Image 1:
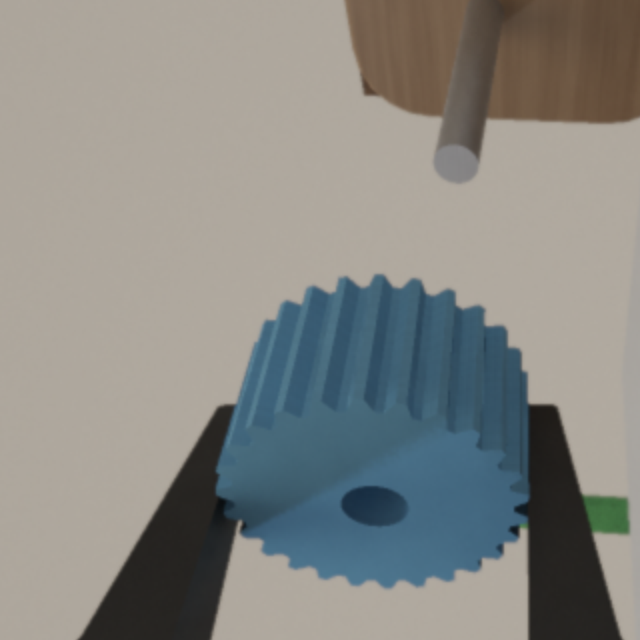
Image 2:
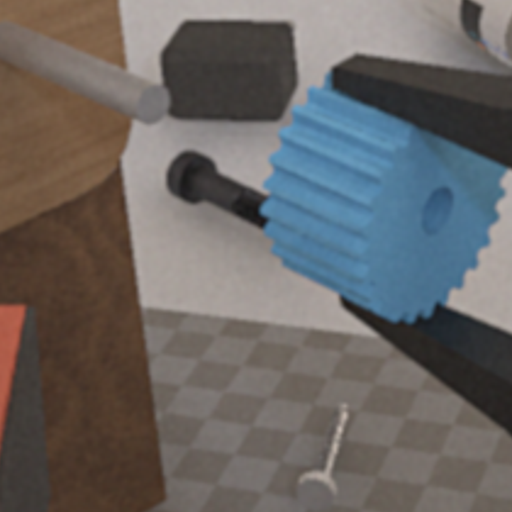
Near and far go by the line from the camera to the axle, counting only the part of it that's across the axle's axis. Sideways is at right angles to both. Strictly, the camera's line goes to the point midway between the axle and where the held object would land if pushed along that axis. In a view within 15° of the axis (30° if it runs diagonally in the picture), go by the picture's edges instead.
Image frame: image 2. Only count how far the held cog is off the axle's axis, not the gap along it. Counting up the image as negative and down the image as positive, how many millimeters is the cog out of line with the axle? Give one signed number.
-2 mm
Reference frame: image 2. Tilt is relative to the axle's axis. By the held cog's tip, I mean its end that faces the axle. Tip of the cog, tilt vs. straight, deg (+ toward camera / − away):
7°
